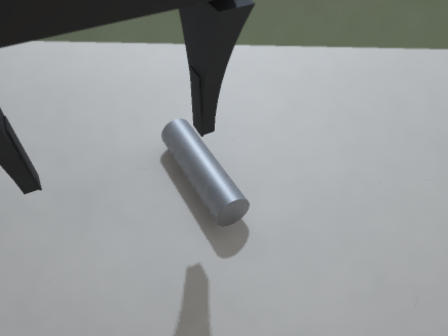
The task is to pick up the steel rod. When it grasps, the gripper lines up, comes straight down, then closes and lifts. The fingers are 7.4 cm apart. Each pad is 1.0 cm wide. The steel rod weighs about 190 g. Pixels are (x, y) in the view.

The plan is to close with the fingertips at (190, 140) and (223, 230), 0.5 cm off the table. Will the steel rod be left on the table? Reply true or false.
true
